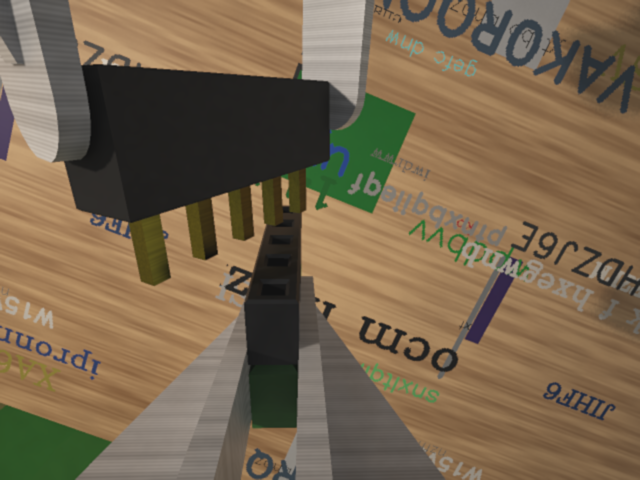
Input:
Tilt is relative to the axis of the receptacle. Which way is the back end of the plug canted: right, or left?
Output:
It's canted left.
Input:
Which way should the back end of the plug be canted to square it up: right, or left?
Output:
It should be canted right.
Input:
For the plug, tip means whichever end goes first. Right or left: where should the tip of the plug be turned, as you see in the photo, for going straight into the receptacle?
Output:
left
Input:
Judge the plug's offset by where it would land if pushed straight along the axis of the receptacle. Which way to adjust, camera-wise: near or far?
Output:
Far.
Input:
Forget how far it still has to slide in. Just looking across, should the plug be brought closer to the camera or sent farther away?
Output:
farther away
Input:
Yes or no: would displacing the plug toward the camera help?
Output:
No
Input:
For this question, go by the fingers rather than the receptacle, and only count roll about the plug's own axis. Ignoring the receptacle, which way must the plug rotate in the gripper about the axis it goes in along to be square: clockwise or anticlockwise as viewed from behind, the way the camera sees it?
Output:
clockwise
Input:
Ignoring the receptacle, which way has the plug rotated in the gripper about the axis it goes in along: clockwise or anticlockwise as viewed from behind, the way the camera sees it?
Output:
anticlockwise
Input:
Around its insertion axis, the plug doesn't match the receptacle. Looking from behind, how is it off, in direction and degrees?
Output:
Clockwise by 31°
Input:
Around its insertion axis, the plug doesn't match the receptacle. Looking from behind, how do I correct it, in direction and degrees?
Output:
Counter-clockwise by 31°
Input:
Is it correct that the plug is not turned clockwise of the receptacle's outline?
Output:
No
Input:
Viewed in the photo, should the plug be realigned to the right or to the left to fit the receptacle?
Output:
Right
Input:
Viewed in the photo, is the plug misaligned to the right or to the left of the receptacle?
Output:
Left
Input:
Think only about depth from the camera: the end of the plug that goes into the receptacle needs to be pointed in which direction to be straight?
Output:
Away from the camera
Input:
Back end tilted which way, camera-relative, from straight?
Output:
Away from the camera.
